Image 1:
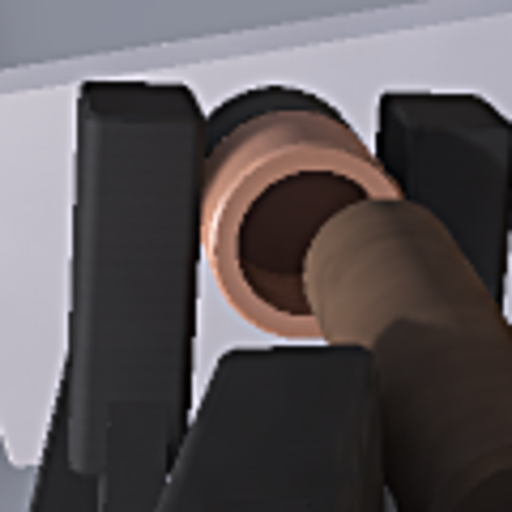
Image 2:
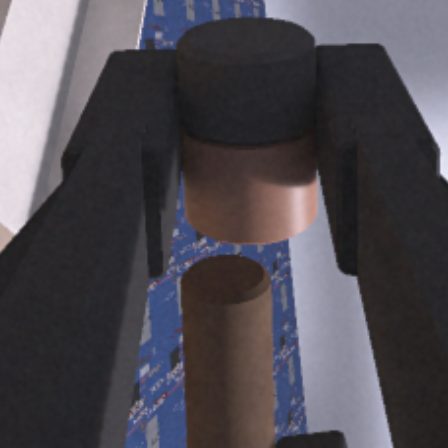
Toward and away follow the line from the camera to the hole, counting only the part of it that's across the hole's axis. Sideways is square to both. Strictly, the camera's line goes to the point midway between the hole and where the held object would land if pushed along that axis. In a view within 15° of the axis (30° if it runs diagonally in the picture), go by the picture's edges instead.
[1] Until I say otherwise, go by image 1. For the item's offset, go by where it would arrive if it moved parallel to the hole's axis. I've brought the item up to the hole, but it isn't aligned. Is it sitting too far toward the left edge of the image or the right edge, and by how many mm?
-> The right edge, 3.6 mm

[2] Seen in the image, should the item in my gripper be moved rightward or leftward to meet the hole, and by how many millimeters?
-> Leftward, 3.6 mm

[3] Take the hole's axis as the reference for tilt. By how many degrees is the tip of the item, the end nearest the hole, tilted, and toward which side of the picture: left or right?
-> 2° to the right

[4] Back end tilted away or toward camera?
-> away
